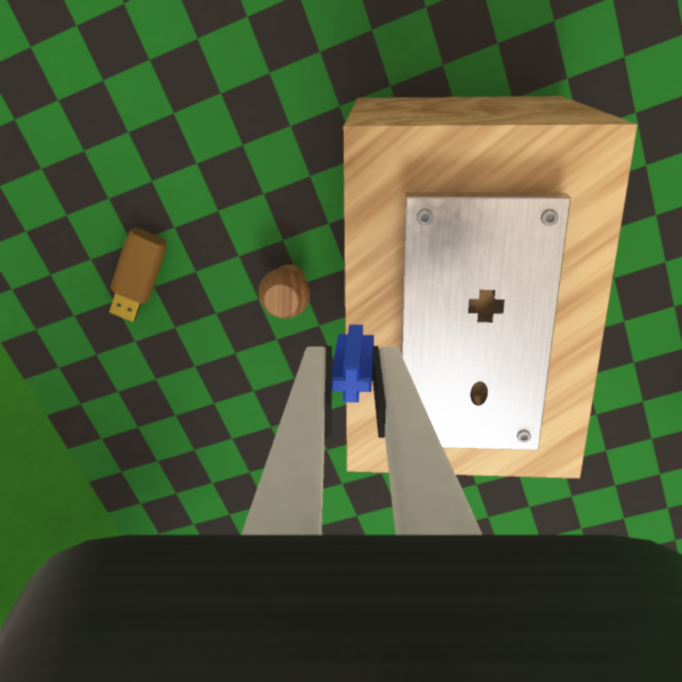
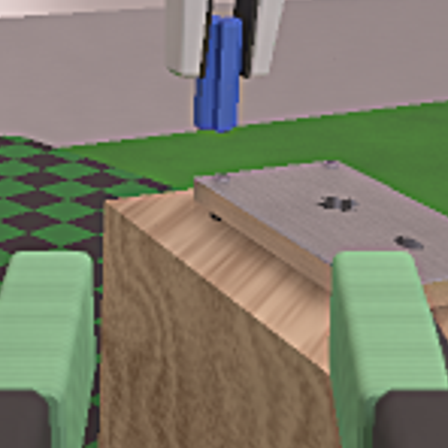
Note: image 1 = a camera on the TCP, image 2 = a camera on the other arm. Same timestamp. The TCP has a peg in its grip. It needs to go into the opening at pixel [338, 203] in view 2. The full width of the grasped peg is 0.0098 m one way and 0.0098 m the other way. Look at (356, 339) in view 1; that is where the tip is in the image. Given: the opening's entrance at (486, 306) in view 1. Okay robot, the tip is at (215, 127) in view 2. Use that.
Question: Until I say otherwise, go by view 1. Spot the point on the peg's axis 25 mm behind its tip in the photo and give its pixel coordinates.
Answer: (351, 383)

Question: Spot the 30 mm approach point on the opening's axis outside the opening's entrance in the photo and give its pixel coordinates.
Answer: (500, 348)

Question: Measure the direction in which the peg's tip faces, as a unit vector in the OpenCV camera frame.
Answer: [0.07, -0.42, 0.91]

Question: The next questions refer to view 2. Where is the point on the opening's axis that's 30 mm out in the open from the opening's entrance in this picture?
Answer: (347, 90)

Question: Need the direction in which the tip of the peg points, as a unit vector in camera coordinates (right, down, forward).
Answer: [-0.05, 0.96, 0.29]

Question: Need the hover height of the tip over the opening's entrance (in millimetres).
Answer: 24.2 mm

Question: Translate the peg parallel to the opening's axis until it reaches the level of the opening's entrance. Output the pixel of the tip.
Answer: (210, 223)

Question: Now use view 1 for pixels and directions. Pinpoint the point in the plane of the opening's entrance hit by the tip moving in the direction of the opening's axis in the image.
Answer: (359, 307)

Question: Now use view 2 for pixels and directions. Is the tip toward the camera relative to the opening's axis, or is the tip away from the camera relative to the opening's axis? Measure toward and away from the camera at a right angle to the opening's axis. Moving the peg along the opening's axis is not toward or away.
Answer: toward

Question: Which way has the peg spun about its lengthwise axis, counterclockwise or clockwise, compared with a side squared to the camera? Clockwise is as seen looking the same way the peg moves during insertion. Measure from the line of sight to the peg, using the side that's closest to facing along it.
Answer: counterclockwise
